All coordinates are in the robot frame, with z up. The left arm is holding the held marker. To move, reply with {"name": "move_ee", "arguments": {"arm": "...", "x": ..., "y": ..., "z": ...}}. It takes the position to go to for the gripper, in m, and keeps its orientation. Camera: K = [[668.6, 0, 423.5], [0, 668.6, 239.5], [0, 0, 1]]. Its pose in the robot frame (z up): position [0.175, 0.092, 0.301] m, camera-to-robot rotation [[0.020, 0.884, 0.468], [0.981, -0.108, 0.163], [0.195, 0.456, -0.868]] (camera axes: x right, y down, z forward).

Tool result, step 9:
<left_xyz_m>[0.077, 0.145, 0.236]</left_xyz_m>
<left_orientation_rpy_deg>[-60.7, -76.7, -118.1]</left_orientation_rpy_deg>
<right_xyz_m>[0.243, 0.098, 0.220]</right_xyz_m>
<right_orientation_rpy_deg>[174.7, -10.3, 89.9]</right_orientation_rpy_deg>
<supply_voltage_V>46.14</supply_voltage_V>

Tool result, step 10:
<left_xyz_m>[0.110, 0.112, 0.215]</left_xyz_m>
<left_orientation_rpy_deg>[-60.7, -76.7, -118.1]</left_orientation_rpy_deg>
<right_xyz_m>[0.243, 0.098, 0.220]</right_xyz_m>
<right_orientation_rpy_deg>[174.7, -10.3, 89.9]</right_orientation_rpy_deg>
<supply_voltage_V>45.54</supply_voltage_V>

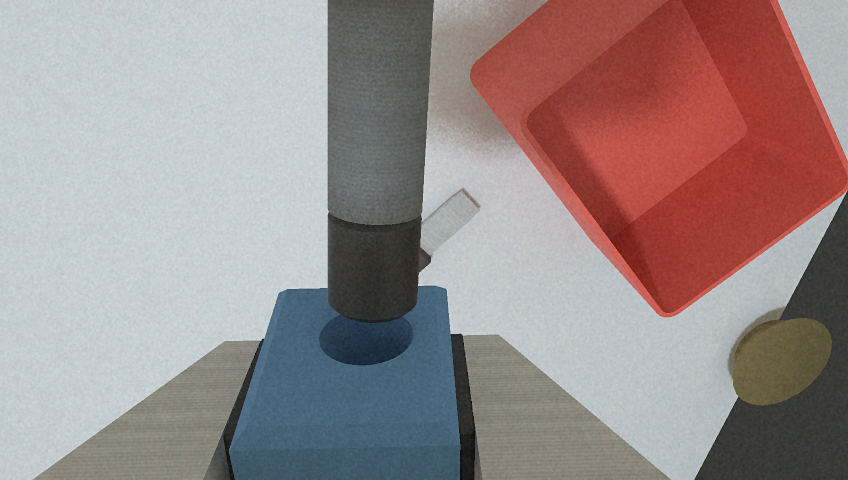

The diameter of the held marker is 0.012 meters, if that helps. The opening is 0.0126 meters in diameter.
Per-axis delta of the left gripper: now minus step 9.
[0.033, -0.033, -0.021]
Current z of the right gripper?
0.220
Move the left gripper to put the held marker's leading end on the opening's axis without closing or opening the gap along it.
{"name": "move_ee", "arguments": {"arm": "left", "x": 0.110, "y": 0.111, "z": 0.217}}
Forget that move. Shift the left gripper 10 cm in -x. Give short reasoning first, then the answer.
Now at [0.110, 0.112, 0.215]
Move by [-0.100, 0.000, 0.000]
x: 0.110 - 0.100 = 0.010
y: 0.112 + 0.000 = 0.112
z: 0.215 + 0.000 = 0.215
=> {"name": "move_ee", "arguments": {"arm": "left", "x": 0.010, "y": 0.112, "z": 0.215}}
